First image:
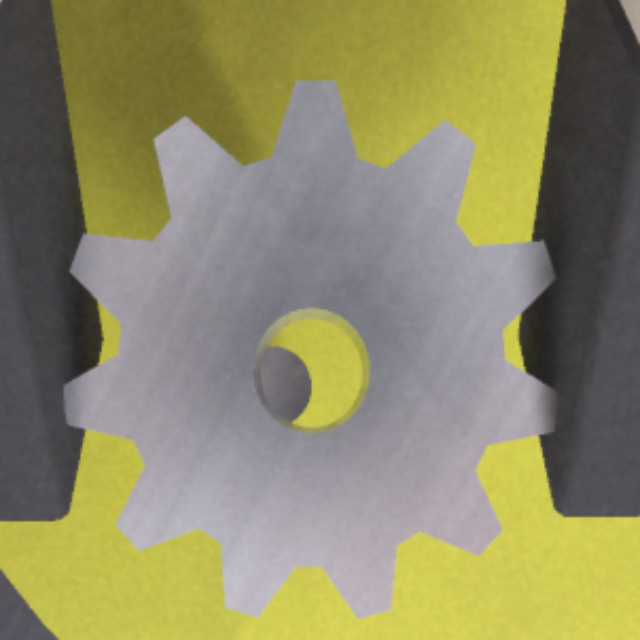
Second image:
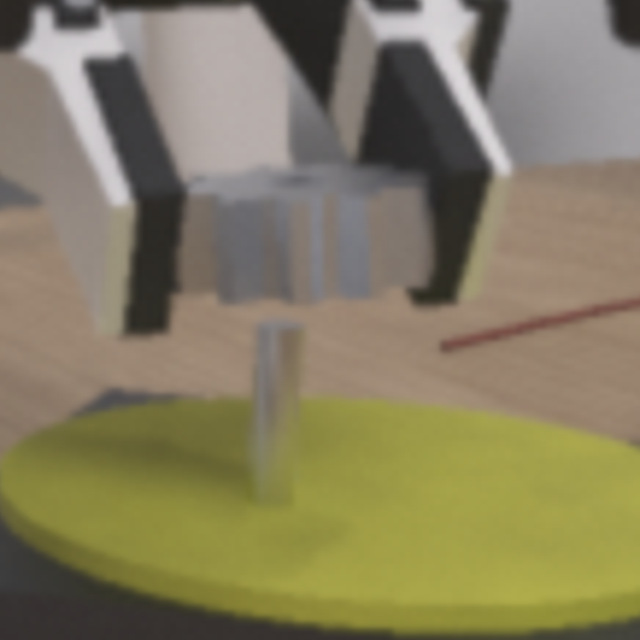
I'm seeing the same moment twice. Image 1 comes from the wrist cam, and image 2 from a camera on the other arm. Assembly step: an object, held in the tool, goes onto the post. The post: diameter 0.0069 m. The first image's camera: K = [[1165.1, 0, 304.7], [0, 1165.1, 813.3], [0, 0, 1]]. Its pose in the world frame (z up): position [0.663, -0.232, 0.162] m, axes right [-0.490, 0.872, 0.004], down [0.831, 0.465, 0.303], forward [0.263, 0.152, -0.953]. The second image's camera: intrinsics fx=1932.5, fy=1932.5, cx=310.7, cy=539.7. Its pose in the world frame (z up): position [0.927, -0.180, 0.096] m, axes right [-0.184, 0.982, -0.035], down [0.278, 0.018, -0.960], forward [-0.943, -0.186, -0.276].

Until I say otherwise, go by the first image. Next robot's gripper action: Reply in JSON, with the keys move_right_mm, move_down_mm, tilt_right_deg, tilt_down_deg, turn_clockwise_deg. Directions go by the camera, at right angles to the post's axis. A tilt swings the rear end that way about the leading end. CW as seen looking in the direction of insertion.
{"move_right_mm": -2.8, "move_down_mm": 1.1, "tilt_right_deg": 6, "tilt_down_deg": 0, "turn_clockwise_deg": 0}
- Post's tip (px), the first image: x=273, y=387
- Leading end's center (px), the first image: x=311, y=373
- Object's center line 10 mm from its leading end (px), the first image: x=311, y=372
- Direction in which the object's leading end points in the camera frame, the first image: [0.00, -0.34, 0.94]
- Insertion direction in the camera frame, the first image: [-0.09, -0.35, 0.93]
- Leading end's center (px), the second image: x=299, y=279
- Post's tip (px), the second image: x=280, y=325
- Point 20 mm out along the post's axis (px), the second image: x=289, y=183
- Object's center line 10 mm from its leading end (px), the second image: x=297, y=209
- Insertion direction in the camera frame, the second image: [-0.06, 0.95, 0.29]
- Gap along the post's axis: 6.3 mm
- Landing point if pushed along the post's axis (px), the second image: x=296, y=323
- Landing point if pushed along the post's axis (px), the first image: x=304, y=374

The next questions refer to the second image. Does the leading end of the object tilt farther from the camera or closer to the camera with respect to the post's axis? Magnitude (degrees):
1.4° farther
